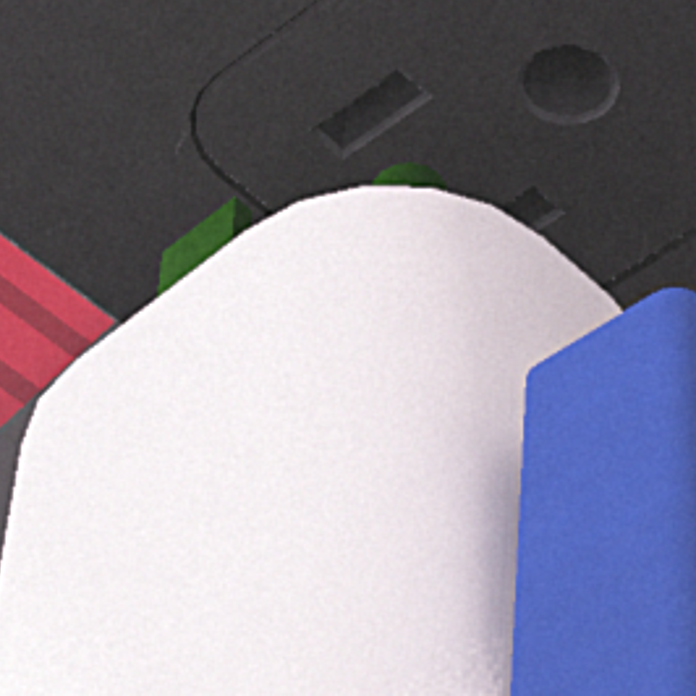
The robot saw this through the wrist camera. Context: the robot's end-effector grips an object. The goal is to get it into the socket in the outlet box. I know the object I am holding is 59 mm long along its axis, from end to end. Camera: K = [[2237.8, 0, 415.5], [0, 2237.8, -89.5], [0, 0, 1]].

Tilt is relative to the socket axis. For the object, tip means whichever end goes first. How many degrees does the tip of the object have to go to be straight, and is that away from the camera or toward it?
4°, toward the camera
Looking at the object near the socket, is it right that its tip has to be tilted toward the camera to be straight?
Yes
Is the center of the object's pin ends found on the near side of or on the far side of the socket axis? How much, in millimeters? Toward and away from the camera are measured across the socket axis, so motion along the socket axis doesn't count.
Far side, 4.1 mm
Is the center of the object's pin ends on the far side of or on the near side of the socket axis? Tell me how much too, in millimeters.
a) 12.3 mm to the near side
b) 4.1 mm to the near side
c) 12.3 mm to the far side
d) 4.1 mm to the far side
d
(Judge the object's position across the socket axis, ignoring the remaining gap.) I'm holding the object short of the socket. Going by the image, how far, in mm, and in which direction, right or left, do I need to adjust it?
9.4 mm, right
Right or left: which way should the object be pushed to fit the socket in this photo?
It should be pushed to the right.
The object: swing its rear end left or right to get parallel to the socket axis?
Left
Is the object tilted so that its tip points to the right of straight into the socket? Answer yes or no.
no
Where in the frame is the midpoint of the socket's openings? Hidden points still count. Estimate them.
(497, 132)
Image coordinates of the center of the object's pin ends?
(338, 241)
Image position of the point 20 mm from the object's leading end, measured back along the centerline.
(337, 475)
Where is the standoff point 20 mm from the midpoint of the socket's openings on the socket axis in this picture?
(491, 362)
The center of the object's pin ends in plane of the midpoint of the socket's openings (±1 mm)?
No
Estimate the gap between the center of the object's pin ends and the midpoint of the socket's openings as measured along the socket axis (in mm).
6.6 mm
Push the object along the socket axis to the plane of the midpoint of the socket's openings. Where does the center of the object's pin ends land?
(346, 170)
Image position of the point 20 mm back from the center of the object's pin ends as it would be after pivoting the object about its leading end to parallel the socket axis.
(310, 492)
